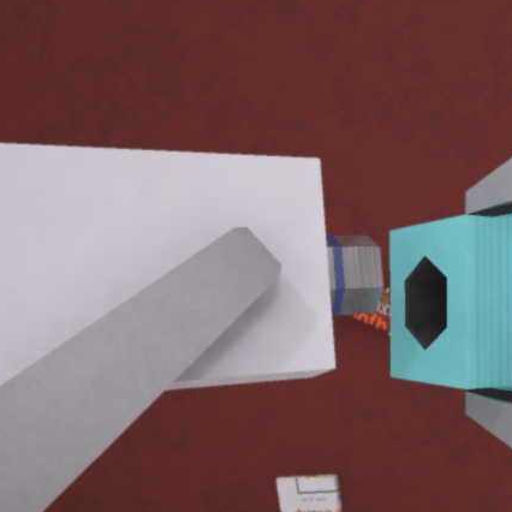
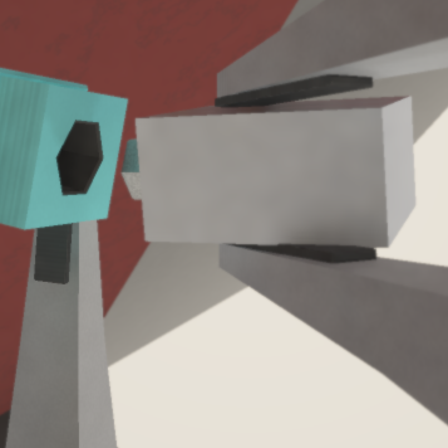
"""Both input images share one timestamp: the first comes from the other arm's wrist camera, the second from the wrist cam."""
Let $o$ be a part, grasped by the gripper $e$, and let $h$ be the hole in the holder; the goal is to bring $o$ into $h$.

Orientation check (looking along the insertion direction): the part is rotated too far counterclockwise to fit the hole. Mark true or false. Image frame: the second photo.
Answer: True
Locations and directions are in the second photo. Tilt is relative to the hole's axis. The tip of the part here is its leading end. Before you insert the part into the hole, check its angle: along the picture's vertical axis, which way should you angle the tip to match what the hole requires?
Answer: Up
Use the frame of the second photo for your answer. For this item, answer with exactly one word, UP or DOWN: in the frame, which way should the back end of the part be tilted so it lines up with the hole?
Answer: DOWN
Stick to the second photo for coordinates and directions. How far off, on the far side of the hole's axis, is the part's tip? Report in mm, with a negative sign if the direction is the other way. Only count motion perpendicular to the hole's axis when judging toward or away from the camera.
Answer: 5.1
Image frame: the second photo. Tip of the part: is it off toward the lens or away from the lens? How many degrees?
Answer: Away from the lens, 3.6°
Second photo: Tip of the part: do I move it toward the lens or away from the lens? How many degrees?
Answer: Toward the lens, 3.6°
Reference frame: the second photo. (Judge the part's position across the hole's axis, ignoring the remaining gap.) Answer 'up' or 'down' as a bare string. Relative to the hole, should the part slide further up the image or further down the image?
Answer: down
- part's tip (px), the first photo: (373, 274)
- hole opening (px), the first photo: (424, 302)
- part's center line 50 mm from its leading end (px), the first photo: (43, 282)
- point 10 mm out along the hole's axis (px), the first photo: (377, 302)
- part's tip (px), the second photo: (137, 167)
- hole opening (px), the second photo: (81, 158)
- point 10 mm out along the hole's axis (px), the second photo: (122, 167)
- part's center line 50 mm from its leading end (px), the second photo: (374, 163)
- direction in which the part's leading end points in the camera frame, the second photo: [-0.93, 0.03, 0.36]
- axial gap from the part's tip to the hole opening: 10.7 mm
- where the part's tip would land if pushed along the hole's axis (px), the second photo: (94, 157)
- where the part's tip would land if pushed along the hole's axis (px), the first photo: (424, 275)
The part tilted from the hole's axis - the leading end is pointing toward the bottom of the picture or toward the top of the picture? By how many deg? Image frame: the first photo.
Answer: up, 2.8 degrees
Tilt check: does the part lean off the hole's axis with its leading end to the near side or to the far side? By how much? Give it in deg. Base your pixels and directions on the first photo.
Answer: near side, 11.5 degrees
